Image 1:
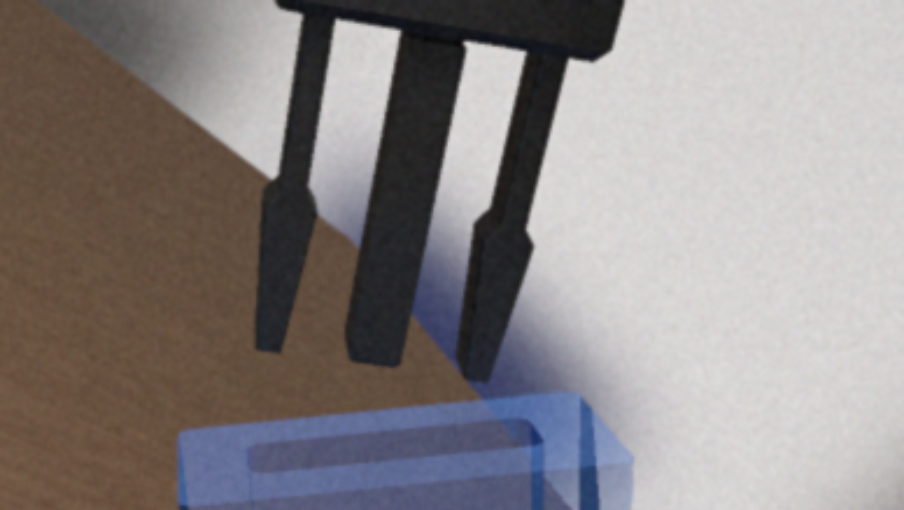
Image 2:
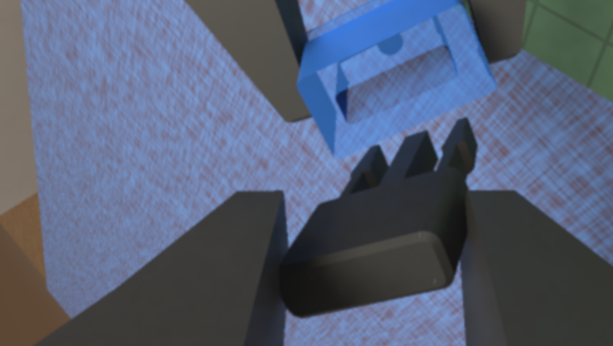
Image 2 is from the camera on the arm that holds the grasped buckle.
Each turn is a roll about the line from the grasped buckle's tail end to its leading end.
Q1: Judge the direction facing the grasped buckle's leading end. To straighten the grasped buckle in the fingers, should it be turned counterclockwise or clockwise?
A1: Counterclockwise
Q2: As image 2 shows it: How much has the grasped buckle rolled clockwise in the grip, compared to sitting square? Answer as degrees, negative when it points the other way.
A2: -22.7
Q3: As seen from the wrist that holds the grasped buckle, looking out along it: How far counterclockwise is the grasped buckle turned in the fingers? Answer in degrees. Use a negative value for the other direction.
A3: 22.7
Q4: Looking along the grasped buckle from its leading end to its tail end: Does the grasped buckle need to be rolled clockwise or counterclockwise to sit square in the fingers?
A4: Counterclockwise
